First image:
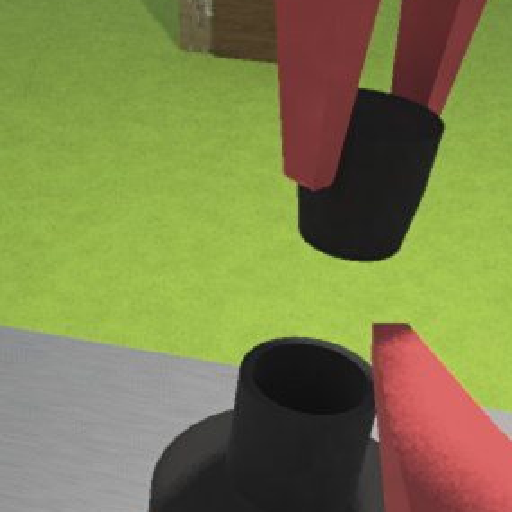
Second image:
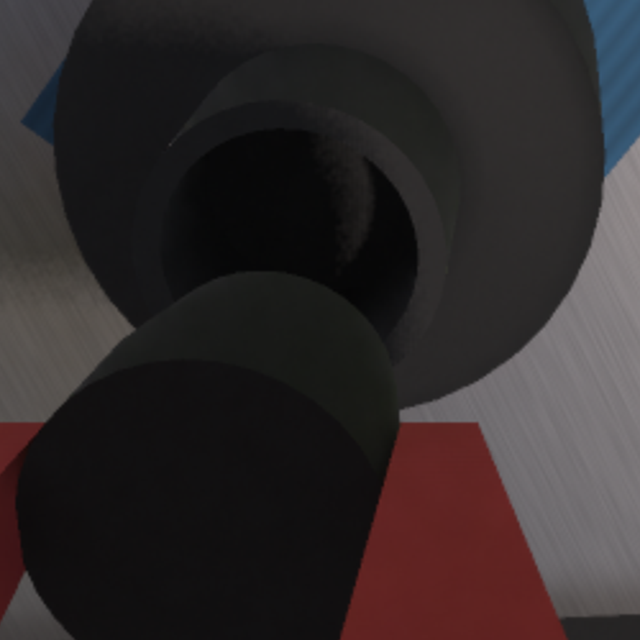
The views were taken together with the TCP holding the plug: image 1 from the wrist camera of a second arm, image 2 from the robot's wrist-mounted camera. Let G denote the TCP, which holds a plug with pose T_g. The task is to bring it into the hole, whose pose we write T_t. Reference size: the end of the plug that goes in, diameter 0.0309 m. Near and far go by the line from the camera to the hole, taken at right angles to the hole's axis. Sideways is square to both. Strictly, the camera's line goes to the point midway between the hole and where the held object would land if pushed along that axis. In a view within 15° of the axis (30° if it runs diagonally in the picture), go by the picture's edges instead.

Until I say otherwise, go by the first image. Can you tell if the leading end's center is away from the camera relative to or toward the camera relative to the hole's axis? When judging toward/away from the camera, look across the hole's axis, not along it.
Away
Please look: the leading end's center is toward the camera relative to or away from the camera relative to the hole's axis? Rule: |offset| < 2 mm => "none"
Away
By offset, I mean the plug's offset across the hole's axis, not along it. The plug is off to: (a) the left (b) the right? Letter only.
b
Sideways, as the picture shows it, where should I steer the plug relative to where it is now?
Further left
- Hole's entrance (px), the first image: [311, 377]
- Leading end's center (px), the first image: [350, 235]
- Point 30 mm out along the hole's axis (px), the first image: [330, 281]
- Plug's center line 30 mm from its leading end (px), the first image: [372, 119]
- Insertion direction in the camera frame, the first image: [-0.17, 0.85, 0.51]
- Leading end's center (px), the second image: [271, 389]
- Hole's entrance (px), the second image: [289, 254]
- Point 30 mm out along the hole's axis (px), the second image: [250, 341]
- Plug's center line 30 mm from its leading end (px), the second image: [207, 526]
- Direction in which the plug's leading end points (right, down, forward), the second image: [0.04, -0.39, 0.92]
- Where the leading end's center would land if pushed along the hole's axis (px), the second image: [321, 259]
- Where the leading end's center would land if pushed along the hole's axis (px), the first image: [321, 372]
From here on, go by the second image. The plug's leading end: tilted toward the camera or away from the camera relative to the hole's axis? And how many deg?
Toward, 2°
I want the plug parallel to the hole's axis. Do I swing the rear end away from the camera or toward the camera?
Toward
